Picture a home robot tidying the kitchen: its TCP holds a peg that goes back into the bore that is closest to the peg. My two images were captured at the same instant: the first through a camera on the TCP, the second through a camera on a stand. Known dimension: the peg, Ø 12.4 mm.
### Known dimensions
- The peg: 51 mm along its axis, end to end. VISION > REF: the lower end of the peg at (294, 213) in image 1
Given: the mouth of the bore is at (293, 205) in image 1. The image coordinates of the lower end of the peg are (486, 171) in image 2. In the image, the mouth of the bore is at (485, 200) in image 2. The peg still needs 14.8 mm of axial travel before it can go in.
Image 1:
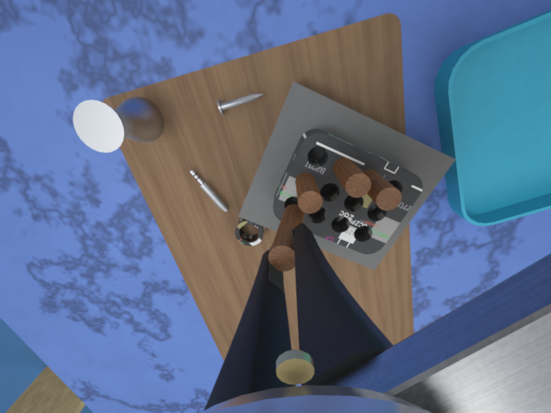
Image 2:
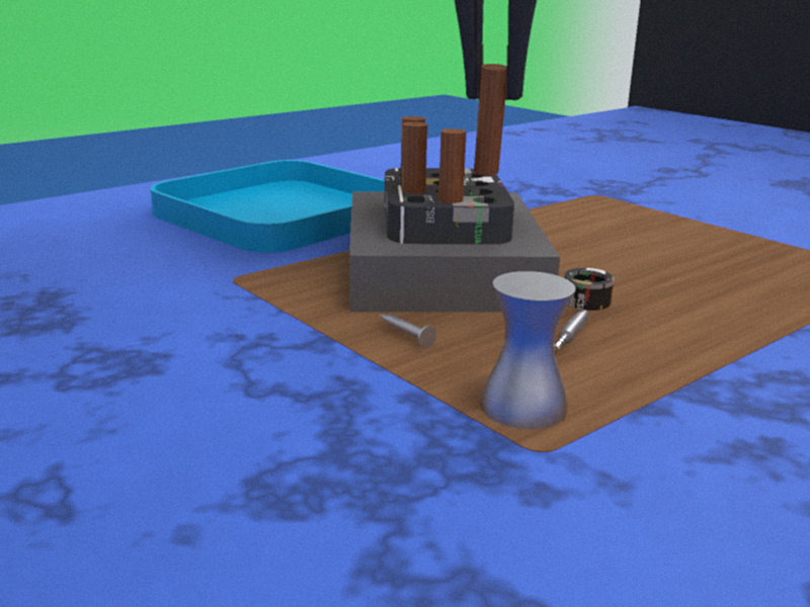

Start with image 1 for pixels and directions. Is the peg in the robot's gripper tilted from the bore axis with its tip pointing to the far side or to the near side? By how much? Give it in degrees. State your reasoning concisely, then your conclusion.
If it were straight, the peg would be seen about 25° from end-on
It's seen about 22° from end-on
Its rear end leans 25 - 22 = 3° to the near side, so its tip points to the far side
Answer: 3° to the far side
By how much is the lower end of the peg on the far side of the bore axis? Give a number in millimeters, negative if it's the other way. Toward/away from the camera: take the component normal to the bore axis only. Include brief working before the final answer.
Image 1: tip at (294, 213), bore at (293, 205)
Image 2: tip at (486, 171), bore at (485, 200)
Let g be the gap along the axis, d the offset away from image 1's camera, and s the offset to the right in image 1
s ≈ -0.1 mm
In image 1 it looks 5.1 mm out along the axis: 0.39 g + 0.92 d = 5.1
In image 2 it looks 14.2 mm out along the axis: 0.97 g + 0.16 d + 0.2 s = 14.2
Solving: g = 14.8 mm, d = -0.7 mm
Answer: -0.7
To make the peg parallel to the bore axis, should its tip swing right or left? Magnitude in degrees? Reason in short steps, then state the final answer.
Tip at (294, 213)
50 mm back along its center line: (282, 257)
If it were straight, that would be at (298, 263)
The difference has a component of 14.5 px left
At about 2.39 px/mm, that's 14.5 / 2.39 = 6.1 mm
Its rear end leans asin(6.1 / 50) = 7° that way, so its tip points right
Answer: 7° left
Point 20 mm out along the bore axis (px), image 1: (294, 218)
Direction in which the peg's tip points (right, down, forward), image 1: [0.16, -0.36, 0.92]
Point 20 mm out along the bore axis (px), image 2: (487, 160)
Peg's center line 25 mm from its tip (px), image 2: (490, 121)
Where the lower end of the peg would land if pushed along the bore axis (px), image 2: (484, 200)
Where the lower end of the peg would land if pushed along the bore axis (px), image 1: (293, 204)
